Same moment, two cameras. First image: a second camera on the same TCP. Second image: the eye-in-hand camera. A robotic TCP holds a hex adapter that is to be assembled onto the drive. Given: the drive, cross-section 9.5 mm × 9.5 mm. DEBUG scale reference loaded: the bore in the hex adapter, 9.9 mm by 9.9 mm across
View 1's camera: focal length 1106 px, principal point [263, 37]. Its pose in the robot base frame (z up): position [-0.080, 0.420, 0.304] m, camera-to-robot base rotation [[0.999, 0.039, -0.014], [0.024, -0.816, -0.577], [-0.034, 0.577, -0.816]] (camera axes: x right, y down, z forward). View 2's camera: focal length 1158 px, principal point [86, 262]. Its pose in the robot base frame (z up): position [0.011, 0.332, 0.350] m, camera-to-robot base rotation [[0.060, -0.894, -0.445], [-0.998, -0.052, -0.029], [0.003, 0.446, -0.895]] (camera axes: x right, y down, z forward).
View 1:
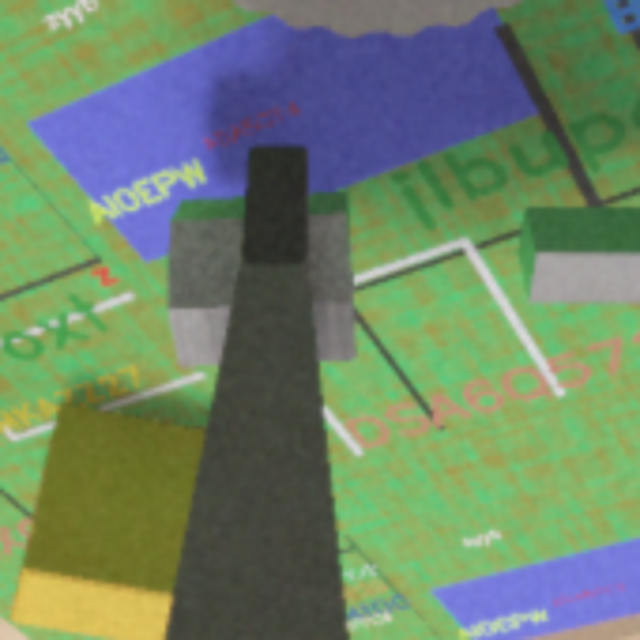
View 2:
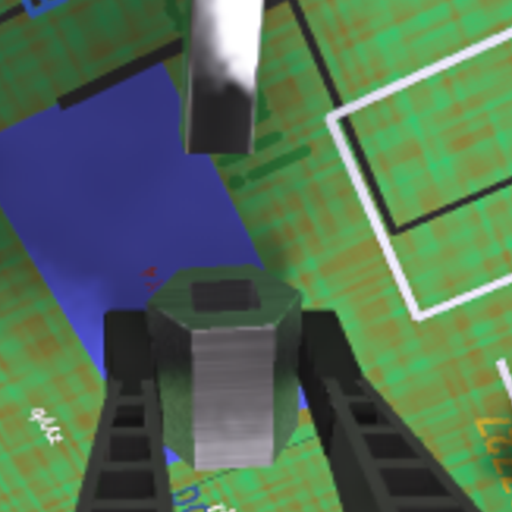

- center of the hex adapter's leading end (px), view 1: [352, 273]
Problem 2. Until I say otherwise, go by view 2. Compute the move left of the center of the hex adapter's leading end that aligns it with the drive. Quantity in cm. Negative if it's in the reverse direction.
0.27
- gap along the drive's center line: 2.38 cm
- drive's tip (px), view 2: [215, 141]
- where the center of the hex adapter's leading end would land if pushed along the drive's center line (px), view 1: [526, 273]
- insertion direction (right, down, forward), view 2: [0.01, -0.90, -0.45]
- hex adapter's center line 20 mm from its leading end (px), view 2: [224, 408]
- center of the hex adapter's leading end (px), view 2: [224, 295]
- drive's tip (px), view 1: [526, 254]
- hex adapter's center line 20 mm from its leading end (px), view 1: [208, 279]
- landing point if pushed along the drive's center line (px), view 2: [234, 145]
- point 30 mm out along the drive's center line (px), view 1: [307, 253]
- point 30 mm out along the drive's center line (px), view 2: [204, 327]
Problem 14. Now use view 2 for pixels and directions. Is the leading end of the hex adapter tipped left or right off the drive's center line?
left
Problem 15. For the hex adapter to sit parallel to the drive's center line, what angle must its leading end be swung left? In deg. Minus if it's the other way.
-4
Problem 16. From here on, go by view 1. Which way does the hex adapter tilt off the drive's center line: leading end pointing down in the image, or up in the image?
up
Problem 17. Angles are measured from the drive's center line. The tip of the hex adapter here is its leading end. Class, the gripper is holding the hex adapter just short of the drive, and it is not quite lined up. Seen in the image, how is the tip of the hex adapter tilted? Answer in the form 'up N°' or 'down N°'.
up 3°
